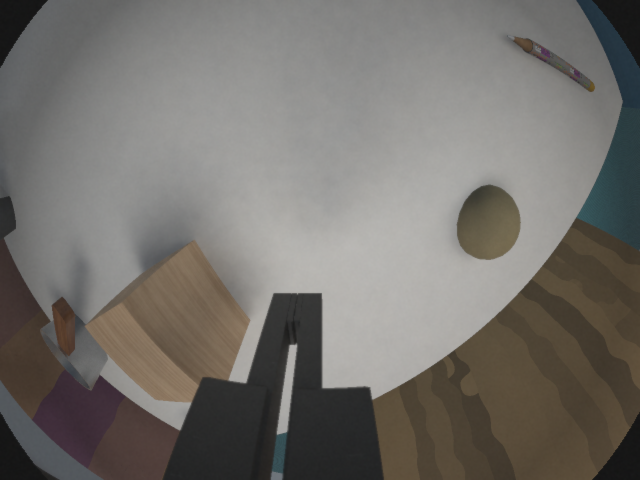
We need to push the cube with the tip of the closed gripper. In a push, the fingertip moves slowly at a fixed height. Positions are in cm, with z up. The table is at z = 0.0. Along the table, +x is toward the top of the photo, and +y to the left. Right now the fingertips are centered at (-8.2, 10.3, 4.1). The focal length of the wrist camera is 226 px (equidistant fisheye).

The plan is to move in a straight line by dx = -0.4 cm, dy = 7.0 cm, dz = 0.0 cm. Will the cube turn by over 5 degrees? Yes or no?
Yes

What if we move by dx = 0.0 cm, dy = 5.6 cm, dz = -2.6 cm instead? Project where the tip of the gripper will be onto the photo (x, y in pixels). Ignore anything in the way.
(201, 268)

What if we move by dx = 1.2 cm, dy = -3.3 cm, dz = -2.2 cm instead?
(374, 253)

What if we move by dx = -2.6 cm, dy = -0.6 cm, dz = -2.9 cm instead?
(316, 309)
